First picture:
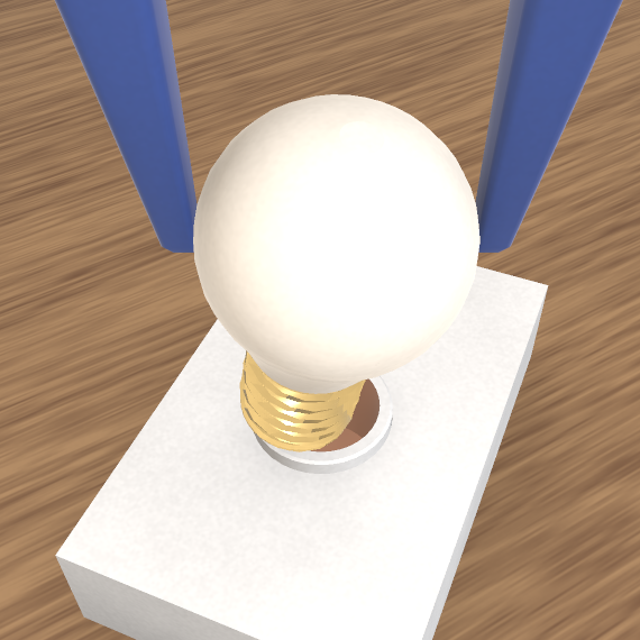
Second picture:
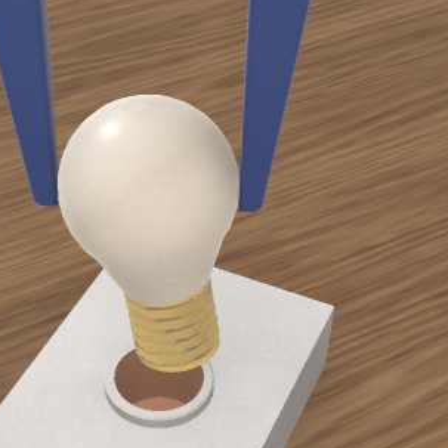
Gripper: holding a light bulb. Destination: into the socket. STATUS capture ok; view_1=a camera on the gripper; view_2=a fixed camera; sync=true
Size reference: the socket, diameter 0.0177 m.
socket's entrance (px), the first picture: (321, 403)
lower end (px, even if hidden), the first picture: (296, 402)
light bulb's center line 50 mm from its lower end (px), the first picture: (357, 155)
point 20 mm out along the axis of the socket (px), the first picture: (320, 313)
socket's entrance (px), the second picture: (159, 376)
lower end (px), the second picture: (178, 346)
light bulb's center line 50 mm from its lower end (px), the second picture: (136, 118)
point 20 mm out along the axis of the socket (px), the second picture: (158, 304)
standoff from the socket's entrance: 0.0050 m
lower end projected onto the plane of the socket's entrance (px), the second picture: (178, 363)
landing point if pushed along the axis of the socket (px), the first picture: (297, 422)

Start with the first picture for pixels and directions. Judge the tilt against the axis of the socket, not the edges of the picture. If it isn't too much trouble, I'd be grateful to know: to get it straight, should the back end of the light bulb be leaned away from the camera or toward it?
Away

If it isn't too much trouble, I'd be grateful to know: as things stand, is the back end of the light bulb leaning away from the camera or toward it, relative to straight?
Toward

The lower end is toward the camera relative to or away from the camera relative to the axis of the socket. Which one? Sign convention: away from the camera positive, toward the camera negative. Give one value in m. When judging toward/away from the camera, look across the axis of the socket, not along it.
-0.0034

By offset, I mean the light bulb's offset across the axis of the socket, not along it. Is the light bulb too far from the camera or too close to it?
Too close to the camera, by 3.4 mm.

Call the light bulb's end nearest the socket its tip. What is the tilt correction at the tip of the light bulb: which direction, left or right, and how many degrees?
Right, 9°

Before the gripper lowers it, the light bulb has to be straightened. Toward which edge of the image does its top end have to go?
Left
